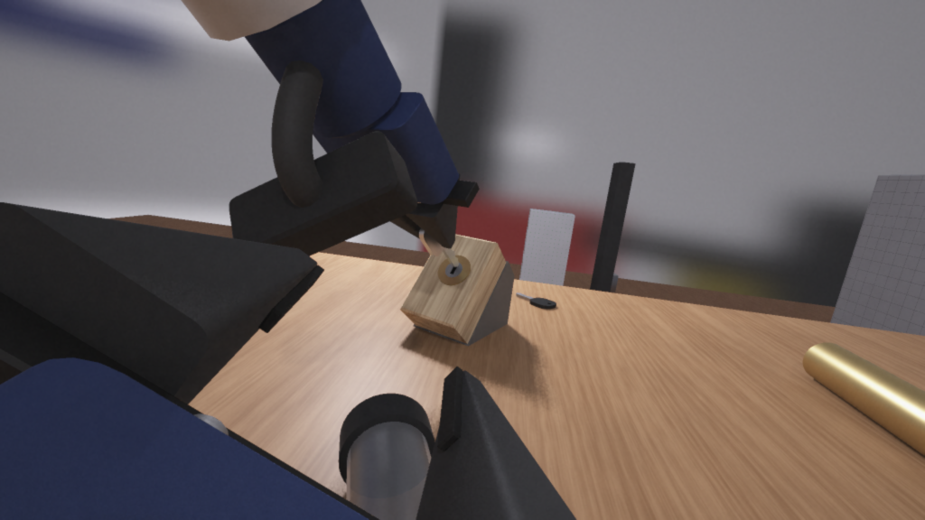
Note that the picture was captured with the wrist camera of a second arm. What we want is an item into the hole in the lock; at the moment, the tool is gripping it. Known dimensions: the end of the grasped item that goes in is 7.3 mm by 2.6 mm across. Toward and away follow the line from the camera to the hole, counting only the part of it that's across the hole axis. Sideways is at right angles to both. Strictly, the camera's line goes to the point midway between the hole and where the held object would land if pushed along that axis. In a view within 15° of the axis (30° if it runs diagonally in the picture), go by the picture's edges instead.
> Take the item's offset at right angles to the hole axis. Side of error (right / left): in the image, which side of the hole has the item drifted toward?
Right
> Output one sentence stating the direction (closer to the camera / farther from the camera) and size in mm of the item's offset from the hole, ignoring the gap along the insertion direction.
The item is 2.0 mm farther from the camera.
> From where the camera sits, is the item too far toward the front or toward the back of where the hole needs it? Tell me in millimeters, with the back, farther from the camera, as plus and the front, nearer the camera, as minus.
+2.0 mm
